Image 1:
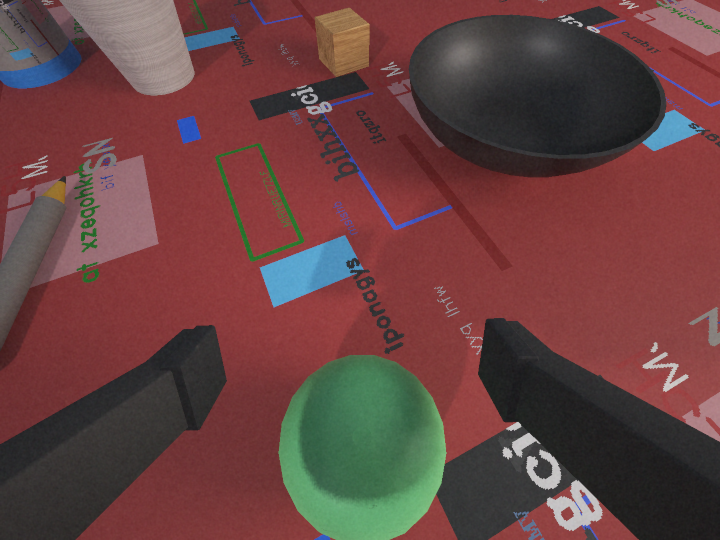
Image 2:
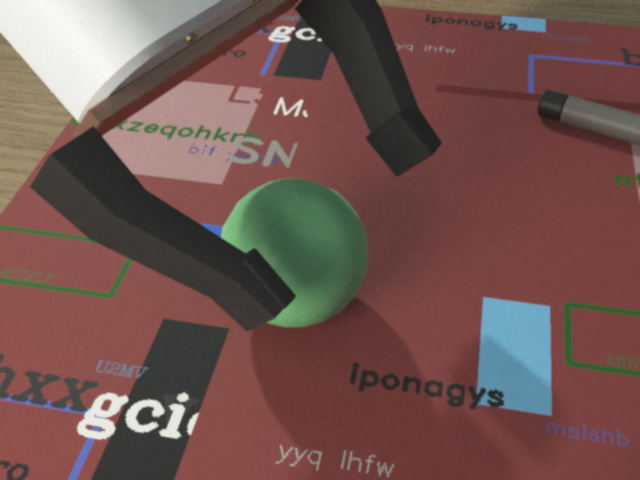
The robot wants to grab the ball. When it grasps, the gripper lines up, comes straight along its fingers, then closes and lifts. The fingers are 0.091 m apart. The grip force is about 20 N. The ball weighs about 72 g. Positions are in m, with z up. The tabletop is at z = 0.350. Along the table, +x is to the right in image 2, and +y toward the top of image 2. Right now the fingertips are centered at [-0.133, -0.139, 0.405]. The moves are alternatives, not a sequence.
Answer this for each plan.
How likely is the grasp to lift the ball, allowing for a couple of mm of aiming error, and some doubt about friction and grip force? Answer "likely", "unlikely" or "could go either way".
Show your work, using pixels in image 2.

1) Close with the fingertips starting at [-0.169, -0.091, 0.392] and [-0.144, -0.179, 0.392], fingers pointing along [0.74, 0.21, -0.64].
Open fingertips: [266, 177] and [324, 334]
Their height above the table: 0.042 m
Way in: clear.
The fingers overlap it by 0.022 m from their tips.
Width at the pads: 0.057 m
Once gripped, the pads press on it about 20° from head-on.
Weight: about 72 g
Center of mass: [293, 252]
The pads can hold that.
Answer: likely

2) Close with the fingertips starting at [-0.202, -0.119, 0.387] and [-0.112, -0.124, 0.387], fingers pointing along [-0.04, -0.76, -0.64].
Open fingertips: [182, 229] and [402, 235]
Their height above the table: 0.037 m
Way in: clear.
The fingers overlap it by 0.022 m from their tips.
Width at the pads: 0.057 m
Once gripped, the pads press on it about 20° from head-on.
Weight: about 72 g
Center of mass: [293, 252]
The pads can hold that.
Answer: likely

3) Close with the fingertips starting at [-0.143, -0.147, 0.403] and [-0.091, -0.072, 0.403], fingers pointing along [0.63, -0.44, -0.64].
Open fingertips: [324, 249] and [441, 129]
Their height above the table: 0.053 m
Way in: a finger hits the ball at [267, 210].
Answer: unlikely

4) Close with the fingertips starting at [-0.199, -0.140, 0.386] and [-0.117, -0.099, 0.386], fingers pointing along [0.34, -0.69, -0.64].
Open fingertips: [184, 267] and [384, 198]
Their height above the table: 0.036 m
Way in: clear.
The fingers overlap it by 0.022 m from their tips.
Width at the pads: 0.057 m
Once gripped, the pads press on it about 20° from head-on.
Weight: about 72 g
Center of mass: [293, 252]
The pads can hold that.
Answer: likely

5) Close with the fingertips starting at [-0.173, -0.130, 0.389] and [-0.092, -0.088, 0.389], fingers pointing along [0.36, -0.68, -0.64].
Open fingertips: [251, 245] and [440, 176]
Their height above the table: 0.039 m
Way in: a finger hits the ball at [234, 208].
Answer: unlikely
